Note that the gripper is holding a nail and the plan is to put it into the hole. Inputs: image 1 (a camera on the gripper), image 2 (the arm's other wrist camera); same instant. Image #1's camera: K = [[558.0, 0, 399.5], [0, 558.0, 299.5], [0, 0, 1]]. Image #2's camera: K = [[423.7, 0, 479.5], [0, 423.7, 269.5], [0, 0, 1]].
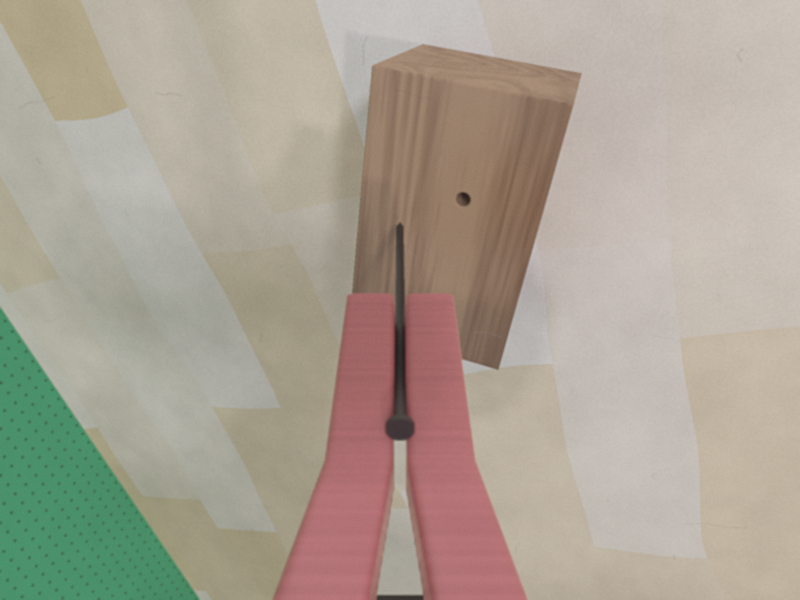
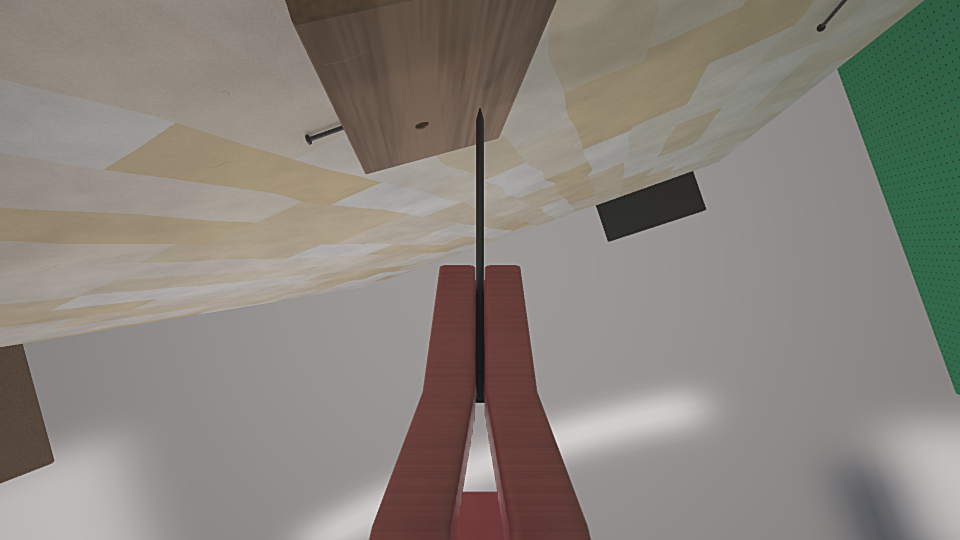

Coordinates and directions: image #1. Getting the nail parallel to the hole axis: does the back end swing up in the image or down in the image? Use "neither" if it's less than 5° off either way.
neither
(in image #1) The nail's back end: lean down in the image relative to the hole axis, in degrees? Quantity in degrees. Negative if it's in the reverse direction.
1
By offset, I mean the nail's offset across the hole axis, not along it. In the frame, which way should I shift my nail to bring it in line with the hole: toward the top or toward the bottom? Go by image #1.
top
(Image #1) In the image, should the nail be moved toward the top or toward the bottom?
Top
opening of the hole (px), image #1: (462, 199)
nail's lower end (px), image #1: (400, 222)
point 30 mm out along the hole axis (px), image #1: (432, 248)
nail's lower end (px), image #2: (479, 108)
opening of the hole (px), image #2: (422, 125)
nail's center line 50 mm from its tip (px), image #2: (479, 300)
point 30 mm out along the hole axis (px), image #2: (455, 228)
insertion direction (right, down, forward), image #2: [-0.31, -0.95, 0.04]
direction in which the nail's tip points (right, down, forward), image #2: [0.00, -1.00, 0.07]
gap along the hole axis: 3.1 mm
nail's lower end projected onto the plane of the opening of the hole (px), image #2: (476, 96)
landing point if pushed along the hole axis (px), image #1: (403, 218)
